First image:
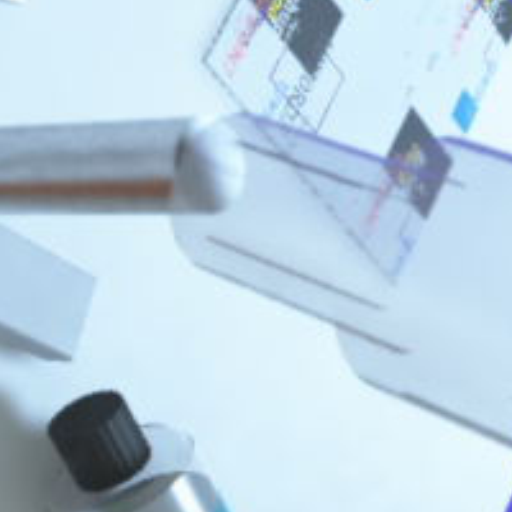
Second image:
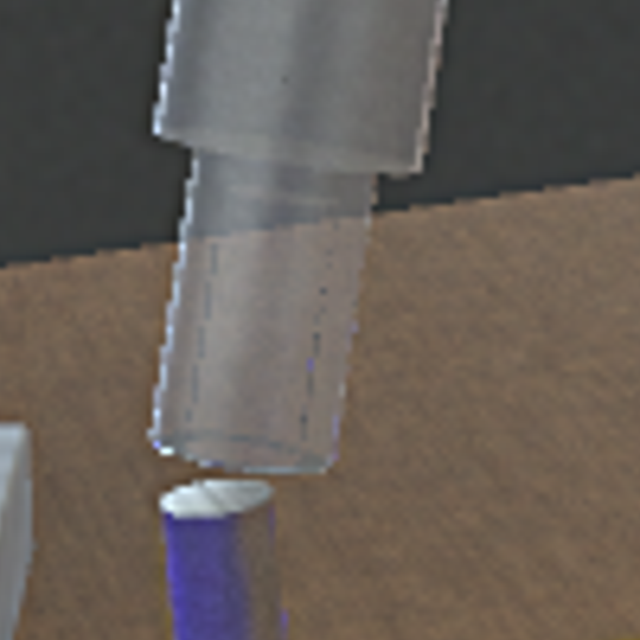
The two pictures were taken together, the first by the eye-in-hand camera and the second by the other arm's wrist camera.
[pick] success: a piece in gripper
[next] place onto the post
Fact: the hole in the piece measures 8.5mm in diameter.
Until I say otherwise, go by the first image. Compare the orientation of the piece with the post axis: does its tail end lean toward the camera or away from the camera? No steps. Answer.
toward
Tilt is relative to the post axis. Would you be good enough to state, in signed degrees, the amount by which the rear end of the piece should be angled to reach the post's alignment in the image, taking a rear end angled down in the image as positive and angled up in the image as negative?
-15°
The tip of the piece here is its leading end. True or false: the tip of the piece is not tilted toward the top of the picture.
False
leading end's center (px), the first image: [231, 193]
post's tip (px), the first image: [210, 165]
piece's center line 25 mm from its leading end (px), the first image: [454, 278]
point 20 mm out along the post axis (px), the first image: [395, 160]
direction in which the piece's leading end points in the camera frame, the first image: [-0.74, -0.38, 0.56]
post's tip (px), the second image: [216, 497]
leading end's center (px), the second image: [242, 453]
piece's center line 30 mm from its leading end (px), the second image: [304, 43]
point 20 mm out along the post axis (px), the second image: [191, 225]
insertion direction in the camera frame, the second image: [0.09, 0.99, 0.07]
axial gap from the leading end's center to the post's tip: 3 mm
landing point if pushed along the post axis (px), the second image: [245, 489]
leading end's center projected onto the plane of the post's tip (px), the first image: [208, 193]
